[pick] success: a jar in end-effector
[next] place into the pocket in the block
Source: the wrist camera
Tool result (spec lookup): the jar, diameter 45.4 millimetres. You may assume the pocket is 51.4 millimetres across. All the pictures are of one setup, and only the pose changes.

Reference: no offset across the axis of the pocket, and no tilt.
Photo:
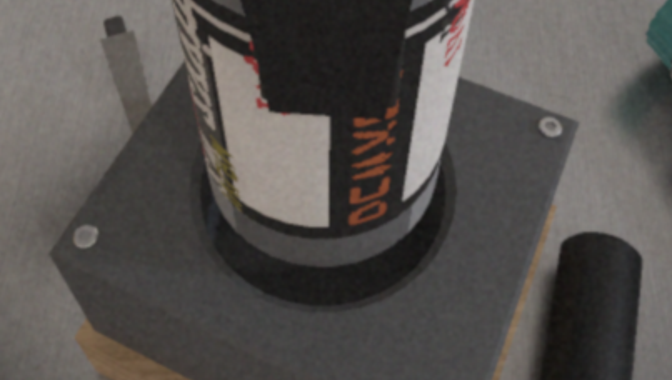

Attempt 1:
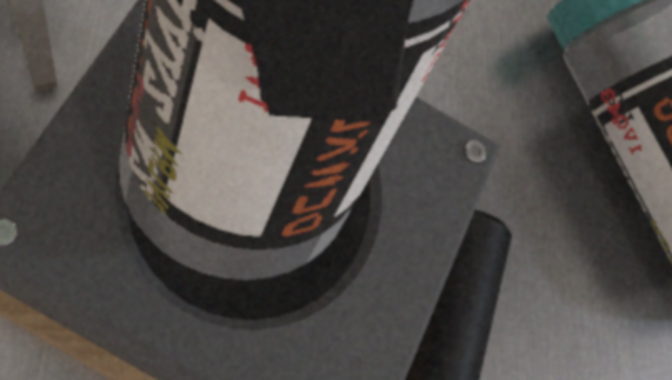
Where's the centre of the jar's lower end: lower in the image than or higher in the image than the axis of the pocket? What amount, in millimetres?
0.3 mm higher
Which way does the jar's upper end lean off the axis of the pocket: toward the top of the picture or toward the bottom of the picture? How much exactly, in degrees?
16 degrees up
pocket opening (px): [253, 187]
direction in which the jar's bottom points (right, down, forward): [-0.26, 0.65, 0.72]

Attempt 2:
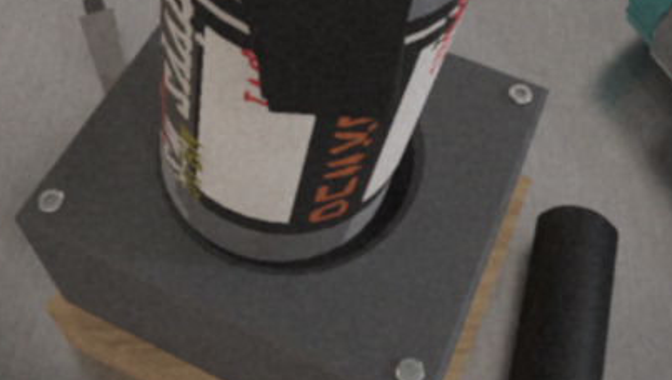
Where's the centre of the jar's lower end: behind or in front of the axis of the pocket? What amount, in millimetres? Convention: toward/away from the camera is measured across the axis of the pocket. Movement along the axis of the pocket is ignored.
4.2 mm in front
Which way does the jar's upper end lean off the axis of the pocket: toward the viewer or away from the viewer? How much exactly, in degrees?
1 degree toward
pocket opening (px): [291, 145]
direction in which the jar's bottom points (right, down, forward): [-0.15, 0.61, 0.78]

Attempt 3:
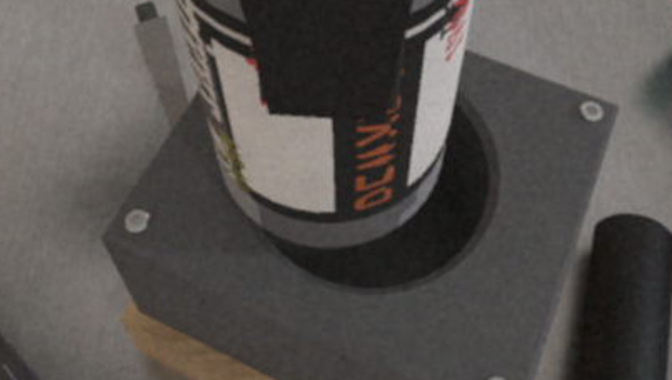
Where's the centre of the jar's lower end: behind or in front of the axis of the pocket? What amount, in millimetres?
0.4 mm behind
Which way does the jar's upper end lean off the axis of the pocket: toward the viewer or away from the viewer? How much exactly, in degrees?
2 degrees toward
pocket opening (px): [368, 164]
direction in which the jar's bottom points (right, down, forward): [0.01, 0.58, 0.81]

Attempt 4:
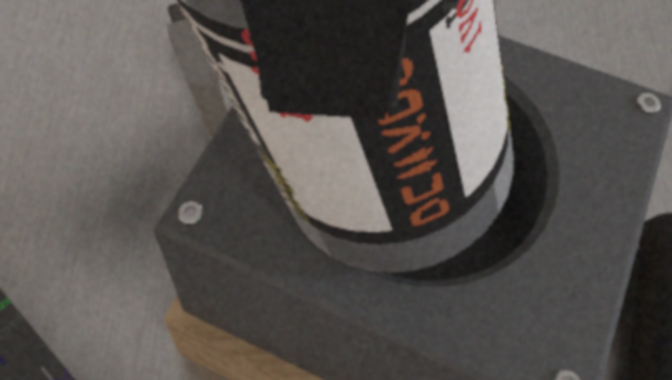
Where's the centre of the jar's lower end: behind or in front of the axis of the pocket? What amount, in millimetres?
5.8 mm in front
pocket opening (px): [423, 156]
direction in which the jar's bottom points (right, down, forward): [0.21, 0.63, 0.75]

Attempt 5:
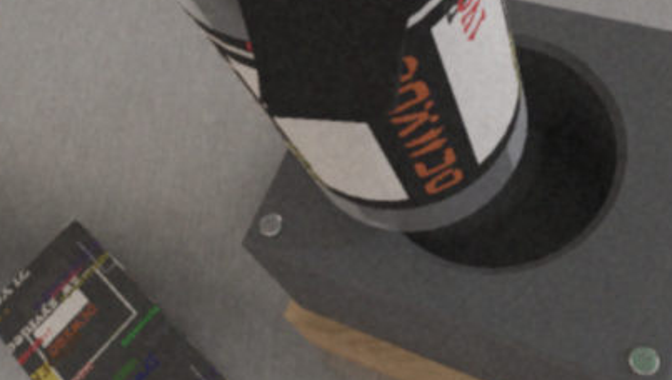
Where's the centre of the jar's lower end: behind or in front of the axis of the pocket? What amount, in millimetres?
3.9 mm behind
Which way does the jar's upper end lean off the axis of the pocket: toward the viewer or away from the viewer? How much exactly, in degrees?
2 degrees toward
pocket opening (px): [488, 143]
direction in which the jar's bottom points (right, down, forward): [0.27, 0.53, 0.80]

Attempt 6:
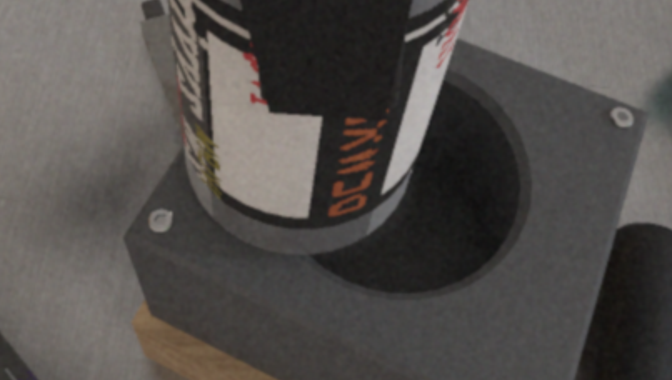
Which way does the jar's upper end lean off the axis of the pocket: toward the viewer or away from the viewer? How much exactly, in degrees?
1 degree toward
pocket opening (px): [397, 166]
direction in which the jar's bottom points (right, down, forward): [-0.08, 0.60, 0.79]

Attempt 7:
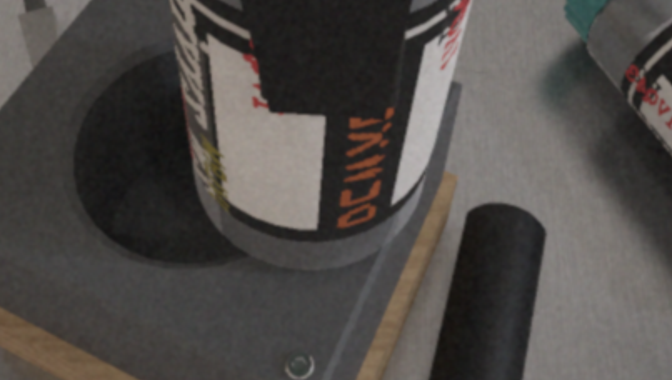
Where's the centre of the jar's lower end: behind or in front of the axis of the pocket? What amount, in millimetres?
10.2 mm in front
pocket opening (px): [197, 140]
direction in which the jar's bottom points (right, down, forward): [-0.05, 0.64, 0.77]
